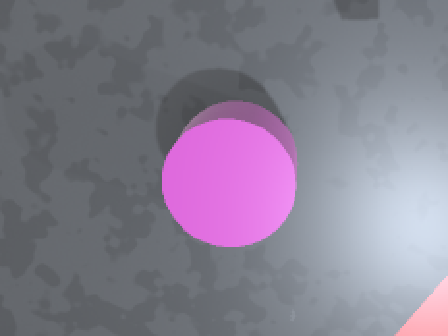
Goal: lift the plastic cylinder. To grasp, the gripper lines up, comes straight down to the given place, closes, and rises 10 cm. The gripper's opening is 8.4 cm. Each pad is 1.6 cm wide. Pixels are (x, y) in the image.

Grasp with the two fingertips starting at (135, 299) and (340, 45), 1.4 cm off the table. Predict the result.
It's held firmly, and lifts cleanly.
